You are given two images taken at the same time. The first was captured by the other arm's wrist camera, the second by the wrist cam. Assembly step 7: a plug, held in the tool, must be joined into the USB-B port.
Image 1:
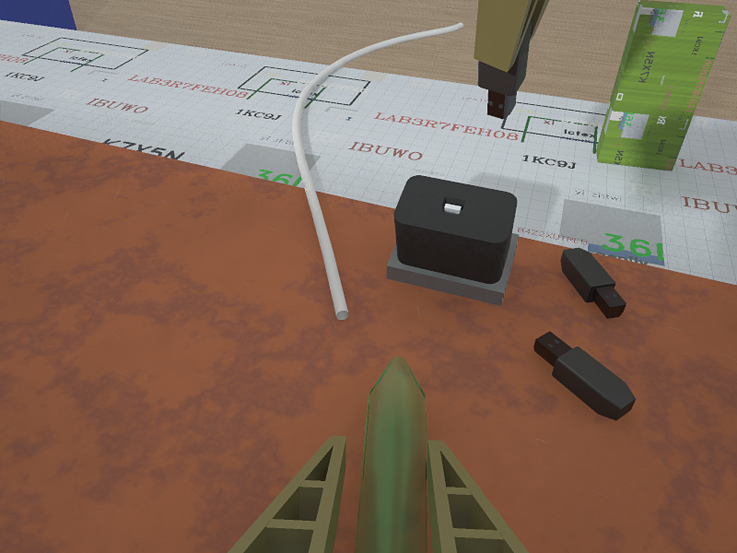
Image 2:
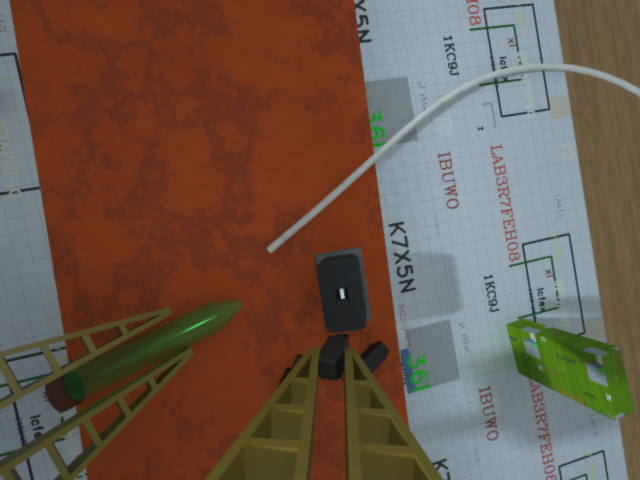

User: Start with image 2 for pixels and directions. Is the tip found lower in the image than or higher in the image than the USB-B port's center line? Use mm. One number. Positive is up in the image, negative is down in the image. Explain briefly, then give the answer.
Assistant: Tip at x=341, y=340, USB-B port at x=342, y=293
Gap along the axis ≈ 52.3 mm
Pushed straight in, it lands at x=345, y=315
Its miss has a component of 21.6 px down in the image
Scale that way ≈ 1.55 px/mm
Offset = 21.6 / 1.55 = 13.9 mm
=> -13.9
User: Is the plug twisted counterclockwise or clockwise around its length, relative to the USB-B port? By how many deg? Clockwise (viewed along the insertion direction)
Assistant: Clockwise, 11 degrees
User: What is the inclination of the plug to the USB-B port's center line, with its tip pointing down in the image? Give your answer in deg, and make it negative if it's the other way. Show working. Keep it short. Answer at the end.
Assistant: Tip at x=341, y=340
30 mm back along its center line: x=331, y=361
If it were straight, that would be at x=337, y=362
The difference has a component of 0.4 px up in the image
At about 2.23 px/mm, that's 0.4 / 2.23 = 0.2 mm
Its rear end leans asin(0.2 / 30) = 0° that way
=> 0
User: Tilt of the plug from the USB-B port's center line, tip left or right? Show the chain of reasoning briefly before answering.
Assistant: Tip at x=341, y=340
30 mm back along its center line: x=331, y=361
If it were straight, that would be at x=337, y=362
The difference has a component of 6.1 px left
At about 2.28 px/mm, that's 6.1 / 2.28 = 2.7 mm
Its rear end leans asin(2.7 / 30) = 5° that way, so its tip points right
=> Right
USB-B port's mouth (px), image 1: x=452, y=205
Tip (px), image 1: x=499, y=109
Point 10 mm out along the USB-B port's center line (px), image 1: x=453, y=189
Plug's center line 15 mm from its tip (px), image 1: x=502, y=74
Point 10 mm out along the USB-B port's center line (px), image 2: x=341, y=297
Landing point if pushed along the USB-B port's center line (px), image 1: x=487, y=212
